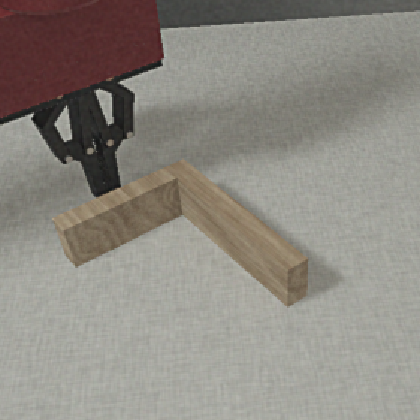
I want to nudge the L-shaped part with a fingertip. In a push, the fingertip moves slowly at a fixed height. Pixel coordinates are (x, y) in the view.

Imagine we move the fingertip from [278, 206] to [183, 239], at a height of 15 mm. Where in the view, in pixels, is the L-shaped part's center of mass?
[188, 223]

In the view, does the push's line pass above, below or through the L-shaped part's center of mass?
Below it

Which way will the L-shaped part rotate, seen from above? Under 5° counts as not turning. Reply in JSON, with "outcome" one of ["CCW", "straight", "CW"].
{"outcome": "CW"}
